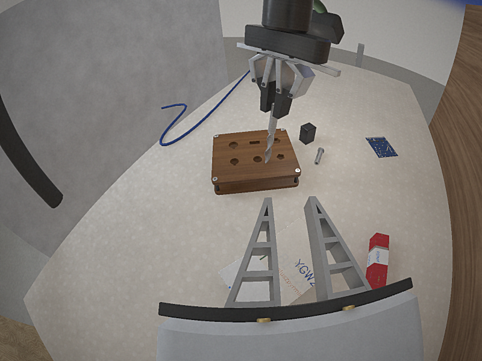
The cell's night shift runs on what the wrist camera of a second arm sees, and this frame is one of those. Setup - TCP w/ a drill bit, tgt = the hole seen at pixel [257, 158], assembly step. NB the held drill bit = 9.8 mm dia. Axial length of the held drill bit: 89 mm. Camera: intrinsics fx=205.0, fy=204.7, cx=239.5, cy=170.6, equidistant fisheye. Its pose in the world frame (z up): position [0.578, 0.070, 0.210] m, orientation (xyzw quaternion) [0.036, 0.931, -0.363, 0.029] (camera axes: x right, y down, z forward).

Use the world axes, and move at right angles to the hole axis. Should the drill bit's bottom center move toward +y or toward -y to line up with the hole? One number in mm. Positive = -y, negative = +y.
7.6
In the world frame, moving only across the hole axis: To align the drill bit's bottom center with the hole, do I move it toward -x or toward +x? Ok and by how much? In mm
+x, 11.8 mm
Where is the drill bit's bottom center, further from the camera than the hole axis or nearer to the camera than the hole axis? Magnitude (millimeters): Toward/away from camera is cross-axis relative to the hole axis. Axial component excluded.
nearer, 6.2 mm
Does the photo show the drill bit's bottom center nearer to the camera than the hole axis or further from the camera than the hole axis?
nearer
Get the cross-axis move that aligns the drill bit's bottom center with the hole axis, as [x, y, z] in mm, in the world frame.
[11.8, -7.6, 0.0]
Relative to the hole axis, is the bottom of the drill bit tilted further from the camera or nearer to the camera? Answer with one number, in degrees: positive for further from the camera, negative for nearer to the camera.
-3
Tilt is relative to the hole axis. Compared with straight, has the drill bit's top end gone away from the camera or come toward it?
Away
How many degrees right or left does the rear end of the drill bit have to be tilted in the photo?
7° left.
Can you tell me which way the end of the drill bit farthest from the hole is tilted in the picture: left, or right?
Right
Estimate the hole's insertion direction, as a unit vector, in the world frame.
[0.00, 0.00, -1.00]
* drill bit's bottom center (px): [266, 161]
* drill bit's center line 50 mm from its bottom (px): [271, 131]
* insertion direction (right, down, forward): [0.08, 0.67, 0.74]
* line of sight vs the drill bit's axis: 49 degrees
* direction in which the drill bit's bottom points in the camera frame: [-0.04, 0.71, 0.71]
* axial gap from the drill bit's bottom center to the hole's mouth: 1.6 mm
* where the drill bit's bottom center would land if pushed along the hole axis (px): [266, 162]
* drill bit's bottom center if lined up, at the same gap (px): [257, 158]
